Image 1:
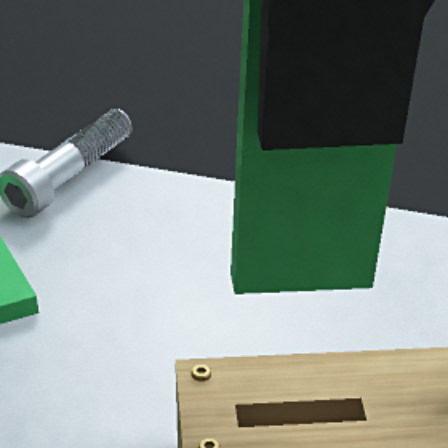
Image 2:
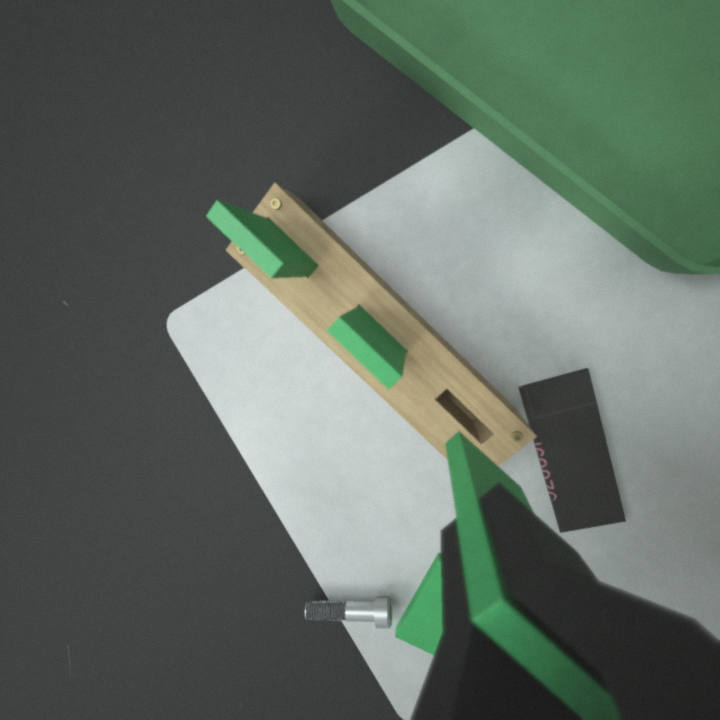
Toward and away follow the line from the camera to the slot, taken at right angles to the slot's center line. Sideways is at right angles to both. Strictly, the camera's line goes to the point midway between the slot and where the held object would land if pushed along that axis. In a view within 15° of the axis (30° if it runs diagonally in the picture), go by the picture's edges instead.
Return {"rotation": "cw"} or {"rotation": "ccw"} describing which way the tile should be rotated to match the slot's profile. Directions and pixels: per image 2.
{"rotation": "cw"}
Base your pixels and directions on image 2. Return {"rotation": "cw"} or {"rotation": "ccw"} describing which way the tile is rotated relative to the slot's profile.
{"rotation": "ccw"}
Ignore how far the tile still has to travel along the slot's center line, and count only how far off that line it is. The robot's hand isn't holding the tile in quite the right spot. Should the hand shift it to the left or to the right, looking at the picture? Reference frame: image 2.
It should shift it to the left.
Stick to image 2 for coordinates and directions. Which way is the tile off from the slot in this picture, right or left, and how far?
Right, 1.0 mm
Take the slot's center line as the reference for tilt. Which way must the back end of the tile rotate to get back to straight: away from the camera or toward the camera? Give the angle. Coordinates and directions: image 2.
Away from the camera, 1.6°
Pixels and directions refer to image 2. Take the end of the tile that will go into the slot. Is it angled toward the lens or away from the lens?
Away from the lens
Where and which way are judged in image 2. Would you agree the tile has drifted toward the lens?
No
